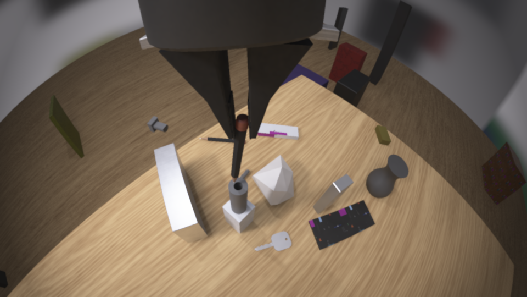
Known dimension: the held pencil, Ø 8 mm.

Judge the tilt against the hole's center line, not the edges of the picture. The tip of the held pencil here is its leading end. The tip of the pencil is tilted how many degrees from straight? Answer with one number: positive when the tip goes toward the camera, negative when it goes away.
-3°
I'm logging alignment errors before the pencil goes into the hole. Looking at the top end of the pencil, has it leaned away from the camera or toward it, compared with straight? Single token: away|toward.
toward
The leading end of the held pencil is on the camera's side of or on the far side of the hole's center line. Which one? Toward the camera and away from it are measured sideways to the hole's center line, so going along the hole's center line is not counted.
far side
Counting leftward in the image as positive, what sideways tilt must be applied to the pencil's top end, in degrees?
5°
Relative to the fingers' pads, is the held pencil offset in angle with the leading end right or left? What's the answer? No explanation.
left
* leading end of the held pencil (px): [233, 183]
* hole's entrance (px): [238, 186]
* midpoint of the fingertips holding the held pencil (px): [242, 132]
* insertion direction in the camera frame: [-0.09, 0.60, 0.79]
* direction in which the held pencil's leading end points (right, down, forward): [-0.17, 0.55, 0.81]
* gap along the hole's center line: 1.5 mm
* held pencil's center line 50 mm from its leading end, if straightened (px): [232, 153]
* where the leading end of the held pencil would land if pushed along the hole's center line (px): [234, 183]
